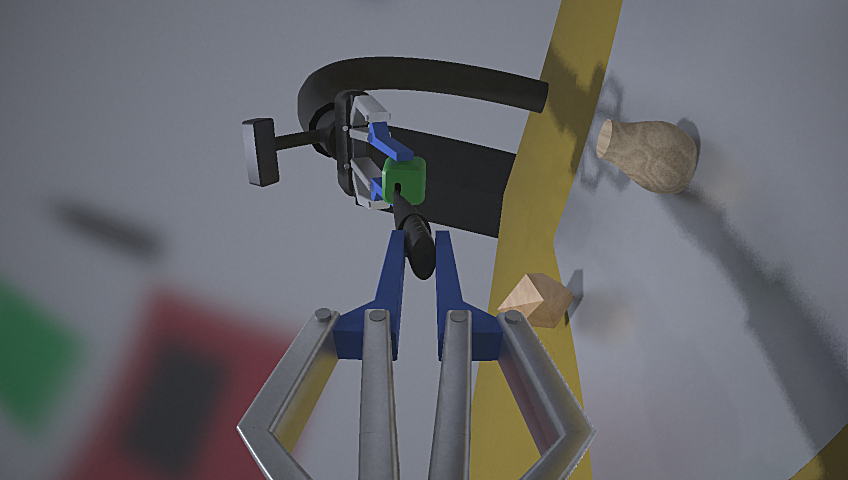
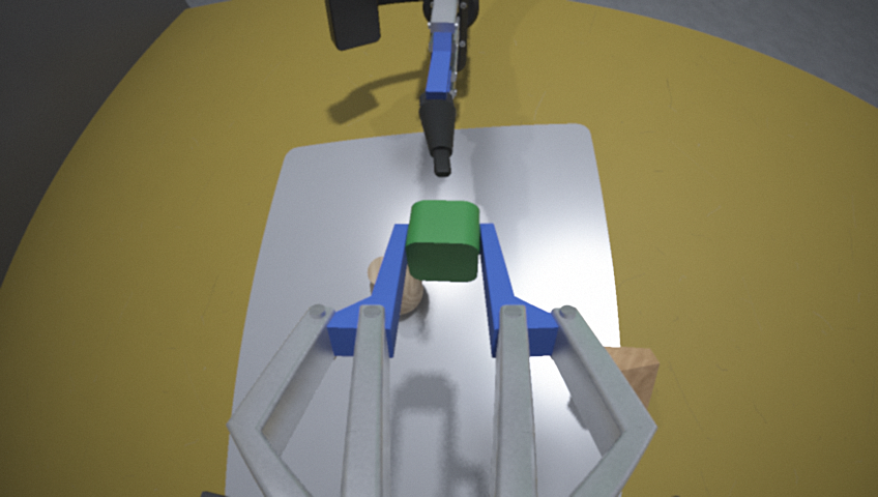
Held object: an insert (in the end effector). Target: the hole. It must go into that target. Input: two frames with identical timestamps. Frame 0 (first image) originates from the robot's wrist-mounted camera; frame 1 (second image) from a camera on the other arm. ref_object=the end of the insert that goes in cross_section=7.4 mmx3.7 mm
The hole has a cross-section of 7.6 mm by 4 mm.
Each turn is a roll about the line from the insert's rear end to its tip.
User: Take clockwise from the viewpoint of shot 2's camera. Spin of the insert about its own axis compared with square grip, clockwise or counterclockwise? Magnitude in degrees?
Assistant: 1° clockwise
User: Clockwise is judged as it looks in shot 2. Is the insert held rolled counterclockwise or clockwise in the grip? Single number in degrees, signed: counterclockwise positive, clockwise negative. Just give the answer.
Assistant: -1
